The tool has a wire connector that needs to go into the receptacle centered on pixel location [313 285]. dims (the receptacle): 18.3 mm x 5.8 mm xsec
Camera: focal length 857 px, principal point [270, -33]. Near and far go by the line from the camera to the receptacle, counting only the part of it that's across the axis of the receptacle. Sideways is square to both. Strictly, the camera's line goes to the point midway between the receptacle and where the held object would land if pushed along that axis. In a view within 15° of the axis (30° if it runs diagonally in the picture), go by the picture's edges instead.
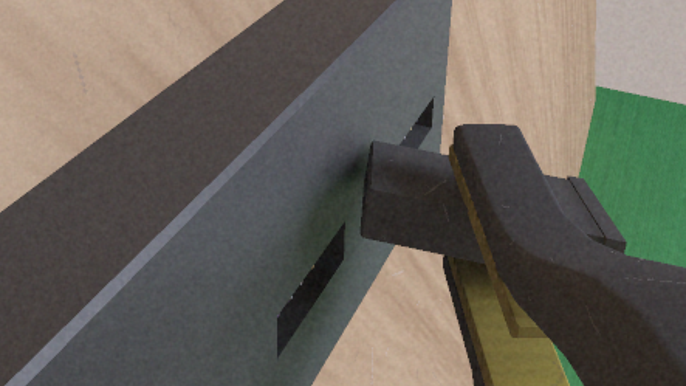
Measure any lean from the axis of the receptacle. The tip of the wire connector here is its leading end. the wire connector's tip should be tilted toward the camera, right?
no

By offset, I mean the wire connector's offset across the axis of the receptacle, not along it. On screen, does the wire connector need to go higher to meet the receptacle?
No

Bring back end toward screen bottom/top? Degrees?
Toward screen bottom, 6°

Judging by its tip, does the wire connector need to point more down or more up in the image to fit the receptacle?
up

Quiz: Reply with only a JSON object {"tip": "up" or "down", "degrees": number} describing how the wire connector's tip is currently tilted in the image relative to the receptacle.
{"tip": "down", "degrees": 6}
